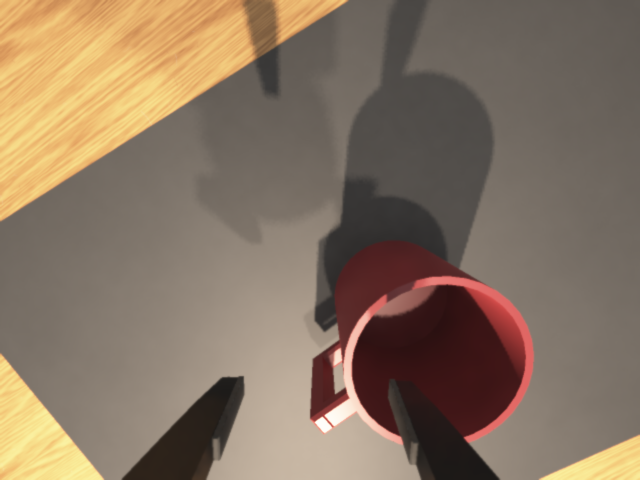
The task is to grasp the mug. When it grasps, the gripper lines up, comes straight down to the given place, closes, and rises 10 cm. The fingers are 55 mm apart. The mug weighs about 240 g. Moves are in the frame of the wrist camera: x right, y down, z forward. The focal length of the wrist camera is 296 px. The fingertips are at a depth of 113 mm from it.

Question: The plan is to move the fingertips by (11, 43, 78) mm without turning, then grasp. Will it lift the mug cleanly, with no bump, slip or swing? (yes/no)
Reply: no

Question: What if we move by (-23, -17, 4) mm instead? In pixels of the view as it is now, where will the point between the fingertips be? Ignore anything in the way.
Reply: (257, 339)

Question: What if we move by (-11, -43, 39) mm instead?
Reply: (296, 265)

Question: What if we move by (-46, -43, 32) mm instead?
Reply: (223, 267)

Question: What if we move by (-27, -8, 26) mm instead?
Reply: (258, 342)
